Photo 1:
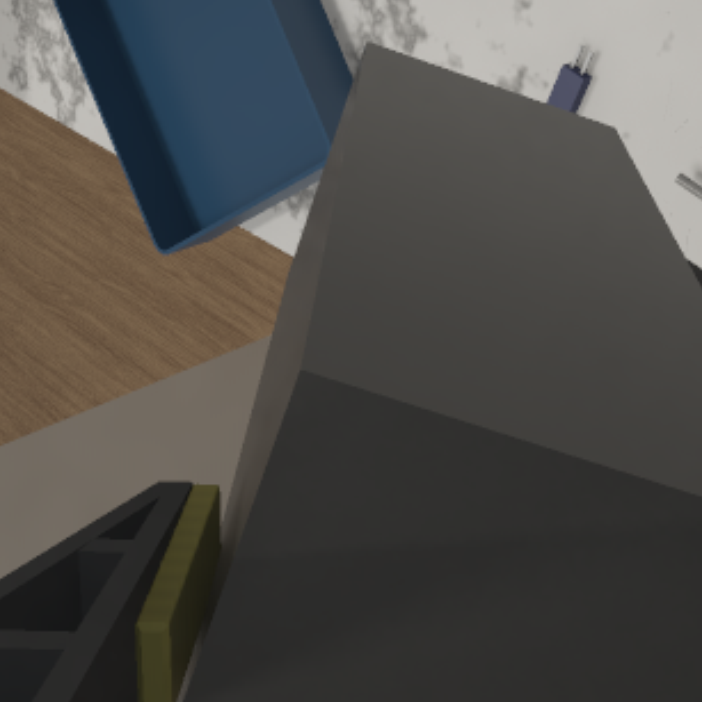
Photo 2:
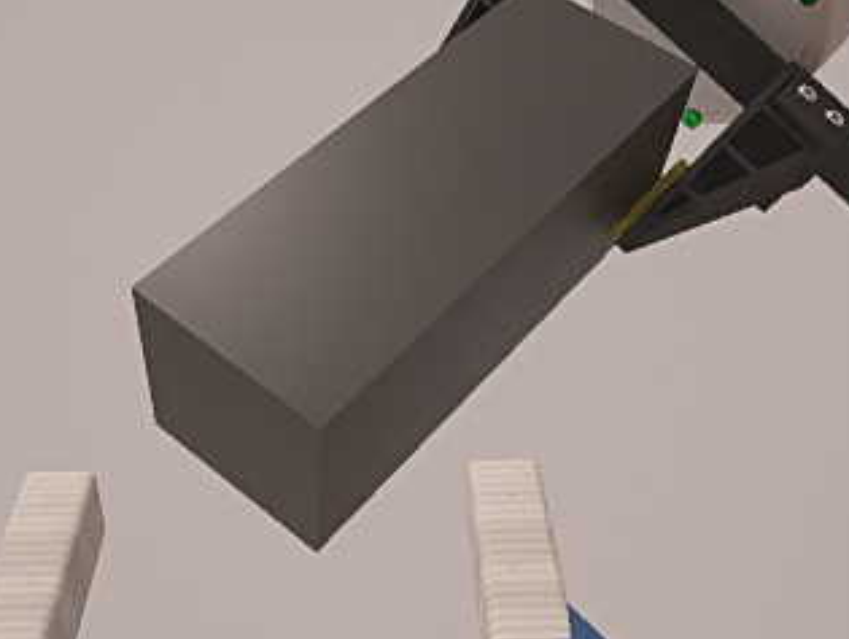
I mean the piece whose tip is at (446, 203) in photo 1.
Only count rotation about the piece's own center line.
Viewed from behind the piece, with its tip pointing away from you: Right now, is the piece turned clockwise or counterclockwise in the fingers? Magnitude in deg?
18° clockwise
